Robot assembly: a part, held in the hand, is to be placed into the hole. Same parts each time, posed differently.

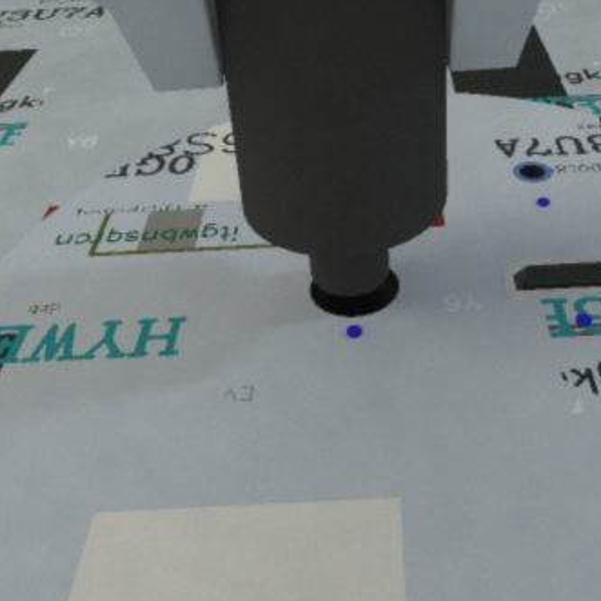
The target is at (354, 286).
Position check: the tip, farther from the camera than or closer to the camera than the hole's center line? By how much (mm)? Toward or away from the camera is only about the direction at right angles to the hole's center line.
0.2 mm closer
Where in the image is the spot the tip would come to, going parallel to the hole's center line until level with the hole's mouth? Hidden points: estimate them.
(351, 287)
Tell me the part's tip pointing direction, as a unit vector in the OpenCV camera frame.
[0.04, 0.89, 0.44]

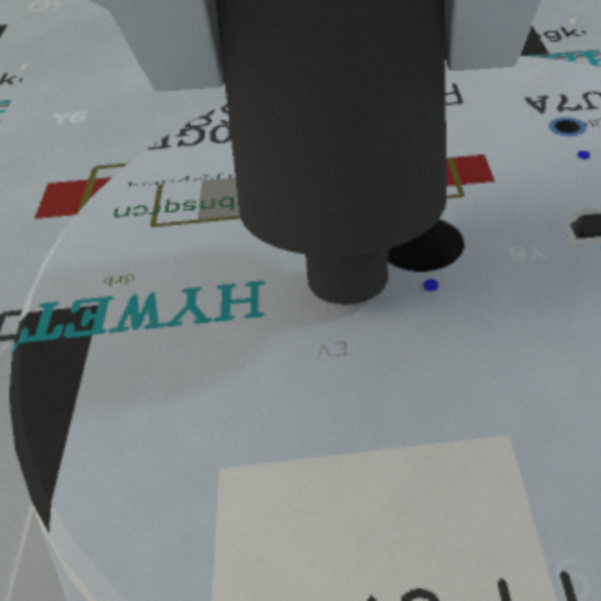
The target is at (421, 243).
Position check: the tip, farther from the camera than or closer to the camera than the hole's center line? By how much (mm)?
8.6 mm closer
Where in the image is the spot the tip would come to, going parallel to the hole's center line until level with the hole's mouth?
(348, 288)
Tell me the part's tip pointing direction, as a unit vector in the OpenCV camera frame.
[0.04, 0.93, 0.37]

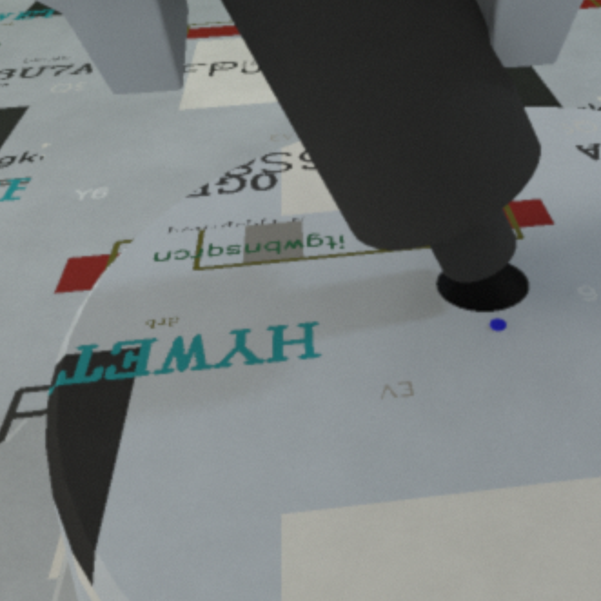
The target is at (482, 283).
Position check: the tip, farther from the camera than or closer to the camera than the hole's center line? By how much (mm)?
0.4 mm farther
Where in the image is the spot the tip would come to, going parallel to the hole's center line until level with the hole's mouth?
(480, 281)
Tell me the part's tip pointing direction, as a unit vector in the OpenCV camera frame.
[0.43, 0.83, 0.36]

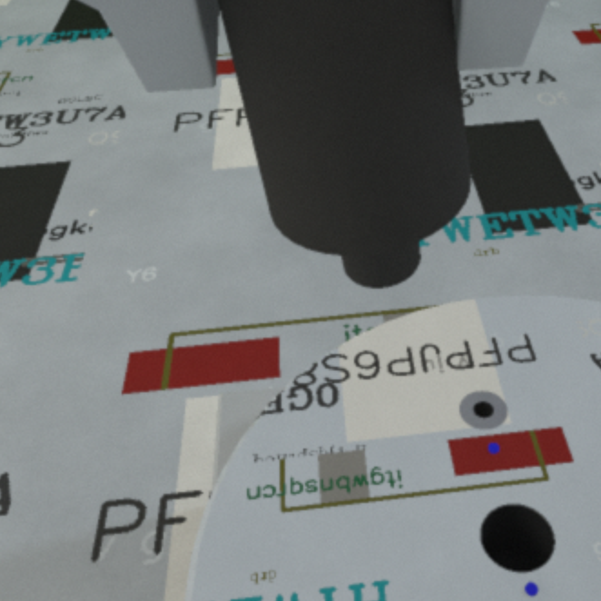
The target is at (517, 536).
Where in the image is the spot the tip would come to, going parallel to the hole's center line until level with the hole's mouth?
(395, 533)
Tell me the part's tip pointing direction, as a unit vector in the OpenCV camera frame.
[0.14, 0.87, 0.48]

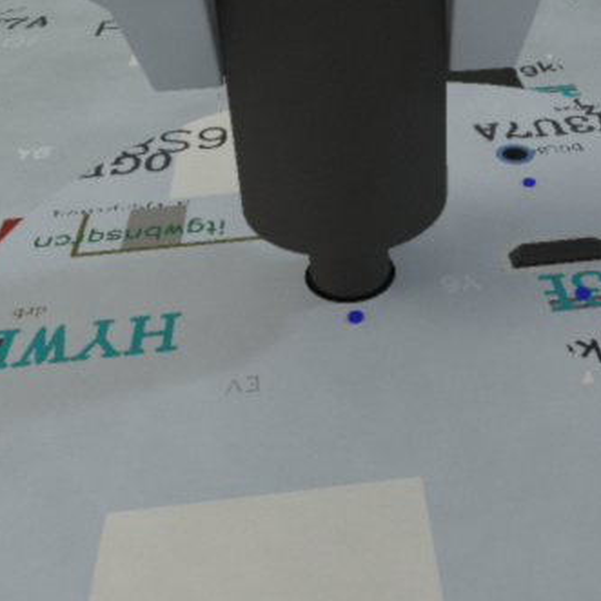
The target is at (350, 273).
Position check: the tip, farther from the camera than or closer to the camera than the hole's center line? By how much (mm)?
0.0 mm
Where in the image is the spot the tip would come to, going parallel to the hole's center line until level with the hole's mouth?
(350, 273)
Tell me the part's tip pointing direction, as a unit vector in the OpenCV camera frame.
[0.04, 0.90, 0.44]

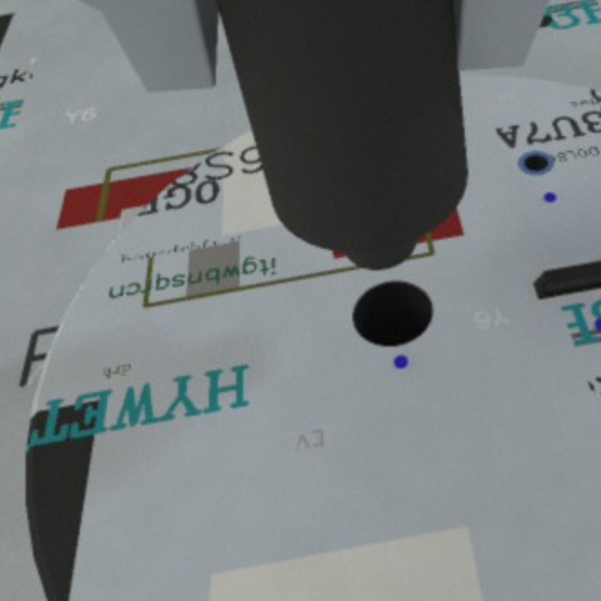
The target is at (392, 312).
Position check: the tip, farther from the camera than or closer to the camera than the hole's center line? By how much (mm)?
0.2 mm farther
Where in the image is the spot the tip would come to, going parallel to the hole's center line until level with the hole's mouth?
(393, 311)
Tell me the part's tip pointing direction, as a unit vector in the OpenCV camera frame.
[0.13, 0.80, 0.59]
